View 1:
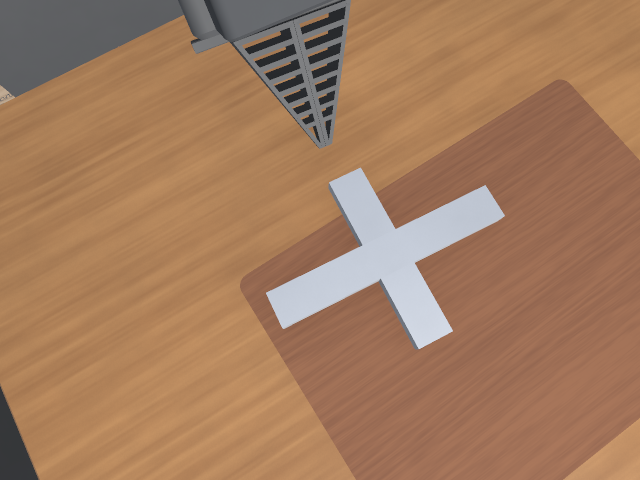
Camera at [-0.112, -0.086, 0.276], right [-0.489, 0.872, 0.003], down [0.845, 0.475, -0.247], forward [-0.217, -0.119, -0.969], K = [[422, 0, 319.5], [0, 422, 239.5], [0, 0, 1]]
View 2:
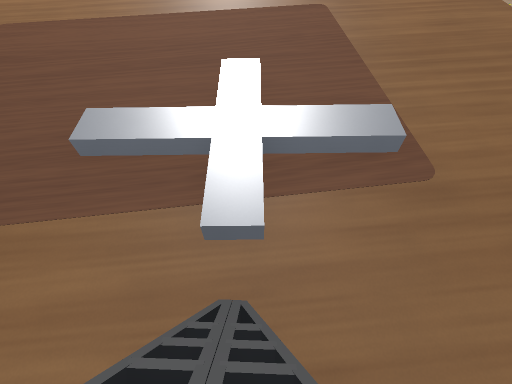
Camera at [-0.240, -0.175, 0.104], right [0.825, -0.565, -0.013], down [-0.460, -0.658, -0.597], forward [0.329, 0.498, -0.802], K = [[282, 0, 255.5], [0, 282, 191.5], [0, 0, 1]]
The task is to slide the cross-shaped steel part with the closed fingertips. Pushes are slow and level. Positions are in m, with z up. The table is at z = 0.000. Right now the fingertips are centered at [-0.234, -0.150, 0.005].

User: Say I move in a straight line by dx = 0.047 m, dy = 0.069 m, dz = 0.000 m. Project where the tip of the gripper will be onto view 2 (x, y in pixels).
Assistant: [240, 137]

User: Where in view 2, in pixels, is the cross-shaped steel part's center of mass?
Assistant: [238, 129]

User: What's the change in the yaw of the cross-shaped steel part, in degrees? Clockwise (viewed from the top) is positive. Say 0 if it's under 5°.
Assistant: 0
